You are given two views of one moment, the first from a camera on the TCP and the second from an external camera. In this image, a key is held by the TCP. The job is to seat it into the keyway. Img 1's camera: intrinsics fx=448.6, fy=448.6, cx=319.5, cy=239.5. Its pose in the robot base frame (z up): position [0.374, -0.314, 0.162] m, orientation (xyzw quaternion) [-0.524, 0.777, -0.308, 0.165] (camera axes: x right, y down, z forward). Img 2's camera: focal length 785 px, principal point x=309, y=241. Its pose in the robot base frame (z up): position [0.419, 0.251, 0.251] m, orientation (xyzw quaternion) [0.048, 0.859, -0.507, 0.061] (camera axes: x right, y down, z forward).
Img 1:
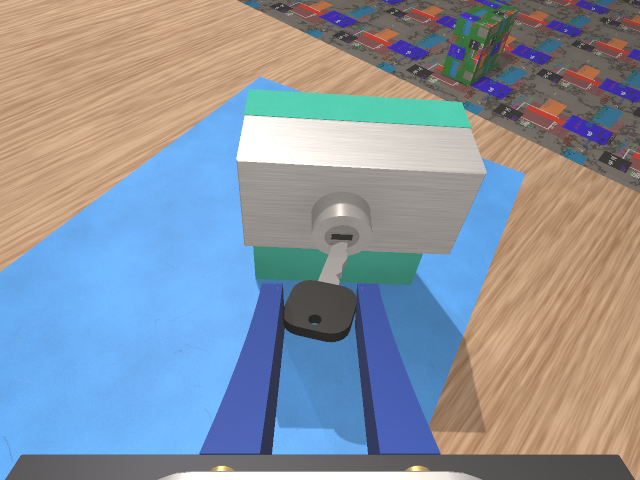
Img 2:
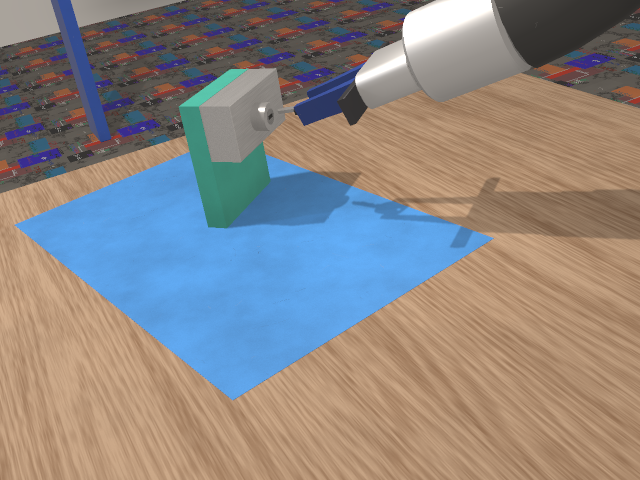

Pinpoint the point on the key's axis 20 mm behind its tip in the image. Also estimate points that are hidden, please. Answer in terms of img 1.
x=331, y=280
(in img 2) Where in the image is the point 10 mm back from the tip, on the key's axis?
x=286, y=109
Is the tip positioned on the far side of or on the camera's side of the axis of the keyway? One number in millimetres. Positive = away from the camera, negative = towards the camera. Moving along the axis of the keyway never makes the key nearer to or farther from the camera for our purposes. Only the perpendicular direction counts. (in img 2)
-1.6
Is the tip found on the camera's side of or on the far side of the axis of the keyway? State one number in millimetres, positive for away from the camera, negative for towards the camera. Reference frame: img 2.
-1.6
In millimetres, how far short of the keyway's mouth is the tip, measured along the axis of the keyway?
8.2 mm
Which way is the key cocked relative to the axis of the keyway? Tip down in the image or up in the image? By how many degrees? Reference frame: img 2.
5° down
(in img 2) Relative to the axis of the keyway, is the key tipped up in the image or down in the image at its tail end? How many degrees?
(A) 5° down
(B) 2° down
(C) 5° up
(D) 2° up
C
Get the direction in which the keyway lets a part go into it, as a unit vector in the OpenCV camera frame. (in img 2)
[-0.92, -0.06, 0.40]
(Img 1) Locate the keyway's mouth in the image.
x=341, y=237
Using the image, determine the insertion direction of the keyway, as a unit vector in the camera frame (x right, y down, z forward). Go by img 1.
[0.00, -0.76, 0.65]
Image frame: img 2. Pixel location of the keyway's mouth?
x=270, y=116
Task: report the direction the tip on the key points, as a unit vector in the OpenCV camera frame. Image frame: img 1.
[0.26, -0.57, 0.78]
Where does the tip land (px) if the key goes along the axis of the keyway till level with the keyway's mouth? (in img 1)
x=343, y=228
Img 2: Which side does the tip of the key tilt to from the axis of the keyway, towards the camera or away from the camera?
Away
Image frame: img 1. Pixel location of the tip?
x=344, y=245
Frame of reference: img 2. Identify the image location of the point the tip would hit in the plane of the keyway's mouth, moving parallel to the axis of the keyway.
x=269, y=111
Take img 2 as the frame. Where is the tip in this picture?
x=278, y=110
